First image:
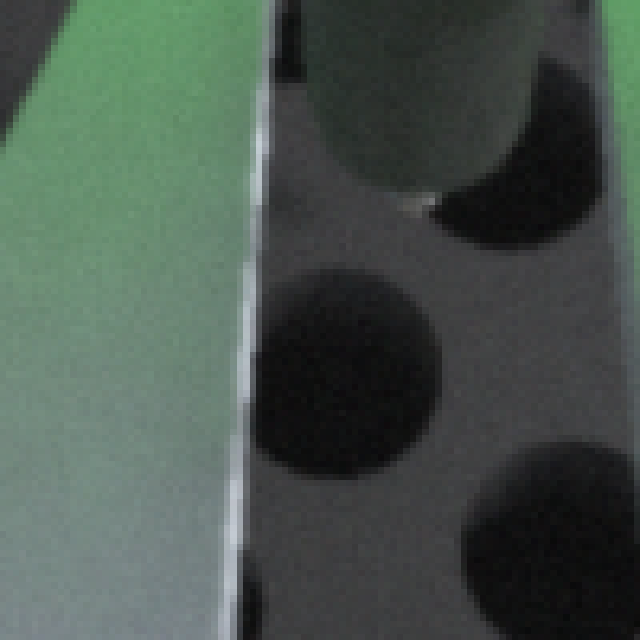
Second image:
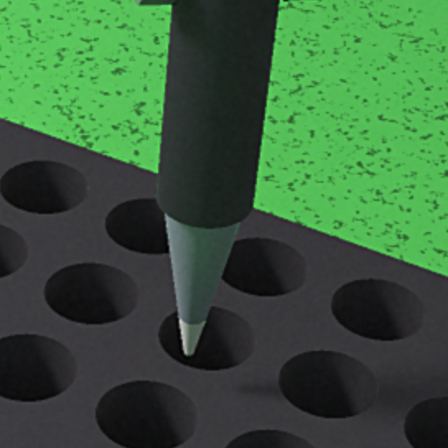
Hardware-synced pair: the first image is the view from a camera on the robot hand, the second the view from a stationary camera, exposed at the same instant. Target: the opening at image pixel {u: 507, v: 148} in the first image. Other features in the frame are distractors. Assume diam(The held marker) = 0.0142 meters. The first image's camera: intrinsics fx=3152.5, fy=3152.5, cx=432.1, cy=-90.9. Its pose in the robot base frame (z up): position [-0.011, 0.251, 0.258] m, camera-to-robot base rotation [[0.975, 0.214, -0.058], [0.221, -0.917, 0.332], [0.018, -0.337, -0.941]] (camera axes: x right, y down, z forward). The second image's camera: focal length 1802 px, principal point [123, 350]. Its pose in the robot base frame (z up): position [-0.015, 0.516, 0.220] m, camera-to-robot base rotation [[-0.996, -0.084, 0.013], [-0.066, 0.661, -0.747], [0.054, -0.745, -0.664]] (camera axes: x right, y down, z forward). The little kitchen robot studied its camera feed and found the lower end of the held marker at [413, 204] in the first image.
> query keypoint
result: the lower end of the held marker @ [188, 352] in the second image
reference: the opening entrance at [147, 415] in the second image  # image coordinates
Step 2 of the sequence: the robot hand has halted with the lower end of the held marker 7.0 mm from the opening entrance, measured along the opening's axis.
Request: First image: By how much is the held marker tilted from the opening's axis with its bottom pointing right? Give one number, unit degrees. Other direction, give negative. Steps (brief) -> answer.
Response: Bottom at [413, 204]
30 mm back along its center line: [419, 87]
If it were straight, that would be at [419, 87]
The difference has a component of 0.0 px right
At about 15.69 px/mm, that's 0.0 / 15.69 = 0.0 mm
Its upper end leans asin(0.0 / 30) = 0° that way
Answer: 0
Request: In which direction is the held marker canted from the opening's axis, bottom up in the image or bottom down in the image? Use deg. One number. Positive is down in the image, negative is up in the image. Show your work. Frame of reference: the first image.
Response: Bottom at [413, 204]
30 mm back along its center line: [419, 87]
If it were straight, that would be at [419, 87]
The difference has a component of 0.0 px up in the image
At about 15.07 px/mm, that's 0.0 / 15.07 = 0.0 mm
Its upper end leans asin(0.0 / 30) = 0° that way
Answer: 0
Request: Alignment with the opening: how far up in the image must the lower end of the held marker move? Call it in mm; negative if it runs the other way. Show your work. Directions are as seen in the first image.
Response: Bottom at [413, 204], opening at [507, 148]
Gap along the axis ≈ 7.0 mm
Pushed straight in, it lands at [412, 227]
Its miss has a component of 79.9 px down in the image
Scale that way ≈ 12.93 px/mm
Offset = 79.9 / 12.93 = 6.2 mm
Answer: +6.2
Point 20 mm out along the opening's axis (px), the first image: [518, 71]
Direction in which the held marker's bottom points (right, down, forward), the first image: [-0.02, 0.34, 0.94]
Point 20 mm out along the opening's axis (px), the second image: [155, 317]
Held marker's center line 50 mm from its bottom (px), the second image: [217, 79]
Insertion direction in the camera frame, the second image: [-0.05, 0.75, 0.66]
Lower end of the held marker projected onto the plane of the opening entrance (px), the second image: [185, 385]
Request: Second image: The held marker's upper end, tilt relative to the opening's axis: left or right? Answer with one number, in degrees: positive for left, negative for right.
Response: 0
